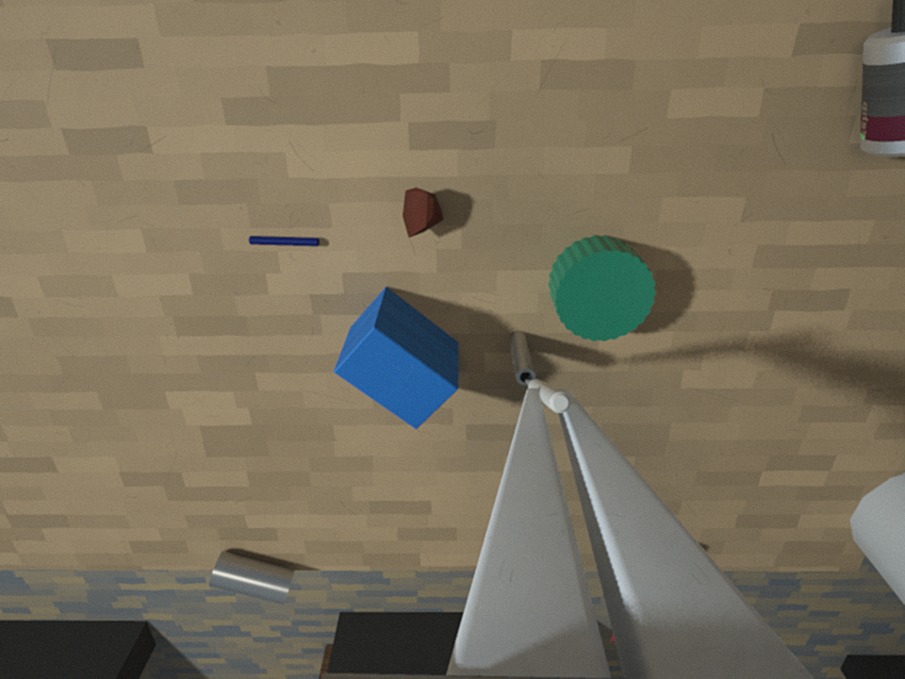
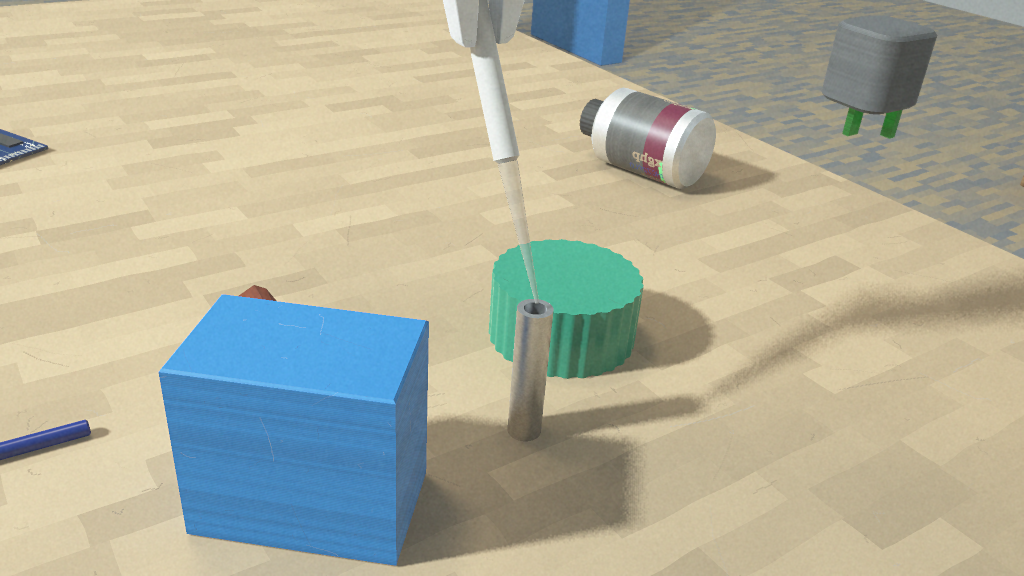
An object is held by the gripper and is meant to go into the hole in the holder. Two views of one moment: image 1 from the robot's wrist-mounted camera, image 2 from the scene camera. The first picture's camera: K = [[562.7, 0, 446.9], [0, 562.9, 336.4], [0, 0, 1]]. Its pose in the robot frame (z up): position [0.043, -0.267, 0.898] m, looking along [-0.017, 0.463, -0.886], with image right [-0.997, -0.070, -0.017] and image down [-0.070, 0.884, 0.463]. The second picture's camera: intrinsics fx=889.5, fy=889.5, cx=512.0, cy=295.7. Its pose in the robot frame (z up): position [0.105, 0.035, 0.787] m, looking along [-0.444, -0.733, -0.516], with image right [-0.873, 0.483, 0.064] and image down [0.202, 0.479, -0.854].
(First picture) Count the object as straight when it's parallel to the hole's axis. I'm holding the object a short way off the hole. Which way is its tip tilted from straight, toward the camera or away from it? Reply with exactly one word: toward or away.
away
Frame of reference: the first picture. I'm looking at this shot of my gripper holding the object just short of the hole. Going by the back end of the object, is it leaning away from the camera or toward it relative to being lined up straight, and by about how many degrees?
Toward the camera, 27°
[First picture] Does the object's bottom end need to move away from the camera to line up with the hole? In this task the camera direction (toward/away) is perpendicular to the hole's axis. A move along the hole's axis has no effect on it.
no
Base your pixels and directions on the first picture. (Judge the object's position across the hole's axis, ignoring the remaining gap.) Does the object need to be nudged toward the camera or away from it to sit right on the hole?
Toward it
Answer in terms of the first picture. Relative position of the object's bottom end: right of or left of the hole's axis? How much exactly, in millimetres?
left, 0.1 mm
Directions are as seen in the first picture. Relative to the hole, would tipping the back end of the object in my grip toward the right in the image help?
No
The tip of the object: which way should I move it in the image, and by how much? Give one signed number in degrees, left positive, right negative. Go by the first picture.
-5°
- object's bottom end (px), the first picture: [526, 380]
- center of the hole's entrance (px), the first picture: [525, 377]
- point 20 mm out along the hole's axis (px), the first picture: [530, 400]
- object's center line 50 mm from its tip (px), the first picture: [540, 389]
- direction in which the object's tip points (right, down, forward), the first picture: [0.03, 0.00, 1.00]
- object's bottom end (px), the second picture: [537, 303]
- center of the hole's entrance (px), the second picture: [535, 308]
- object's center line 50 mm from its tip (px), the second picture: [495, 107]
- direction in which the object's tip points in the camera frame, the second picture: [0.21, 0.97, 0.14]
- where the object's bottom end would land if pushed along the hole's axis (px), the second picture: [536, 309]
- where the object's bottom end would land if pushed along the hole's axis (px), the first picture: [525, 378]
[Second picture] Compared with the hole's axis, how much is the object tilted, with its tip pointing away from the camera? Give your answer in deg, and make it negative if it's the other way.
-22
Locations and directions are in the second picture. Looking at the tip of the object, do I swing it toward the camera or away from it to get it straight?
Away
